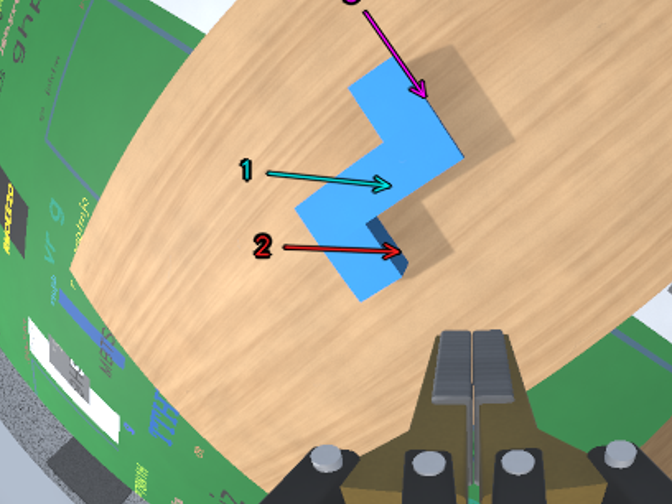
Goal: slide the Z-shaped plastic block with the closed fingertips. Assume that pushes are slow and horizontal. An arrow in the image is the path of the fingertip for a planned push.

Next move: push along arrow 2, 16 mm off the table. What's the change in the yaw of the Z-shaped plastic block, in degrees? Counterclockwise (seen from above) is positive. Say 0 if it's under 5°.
36
